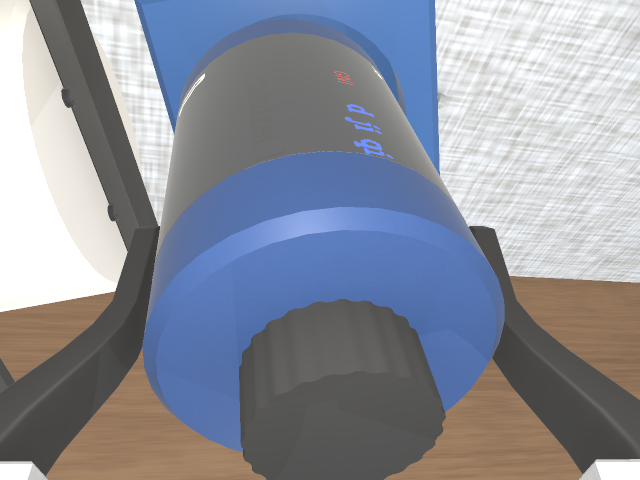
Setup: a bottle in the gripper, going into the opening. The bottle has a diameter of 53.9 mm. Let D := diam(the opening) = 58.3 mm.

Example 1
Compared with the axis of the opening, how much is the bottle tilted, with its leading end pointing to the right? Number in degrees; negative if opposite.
-6

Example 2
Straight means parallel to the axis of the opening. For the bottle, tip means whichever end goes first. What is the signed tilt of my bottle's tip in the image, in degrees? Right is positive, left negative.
-6°

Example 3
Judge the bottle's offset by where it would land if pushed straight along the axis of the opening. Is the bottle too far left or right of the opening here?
left

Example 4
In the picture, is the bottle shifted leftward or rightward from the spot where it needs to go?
It's shifted leftward.

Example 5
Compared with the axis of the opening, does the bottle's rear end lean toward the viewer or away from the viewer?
Away

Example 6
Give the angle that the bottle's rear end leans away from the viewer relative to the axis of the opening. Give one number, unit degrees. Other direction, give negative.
6

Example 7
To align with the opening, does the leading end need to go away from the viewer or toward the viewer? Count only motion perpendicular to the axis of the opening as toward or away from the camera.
Away

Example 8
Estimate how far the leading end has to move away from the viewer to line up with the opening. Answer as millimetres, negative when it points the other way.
3.5

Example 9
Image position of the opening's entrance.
(299, 127)

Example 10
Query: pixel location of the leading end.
(286, 124)

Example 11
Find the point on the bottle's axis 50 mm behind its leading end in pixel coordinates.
(308, 245)

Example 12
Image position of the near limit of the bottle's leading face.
(288, 25)

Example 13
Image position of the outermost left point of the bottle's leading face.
(187, 126)

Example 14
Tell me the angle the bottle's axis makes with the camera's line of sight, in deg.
27 degrees

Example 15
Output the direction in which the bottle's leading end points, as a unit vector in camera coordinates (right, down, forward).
[-0.13, -0.61, 0.78]

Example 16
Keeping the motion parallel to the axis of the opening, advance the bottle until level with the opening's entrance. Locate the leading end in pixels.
(286, 114)
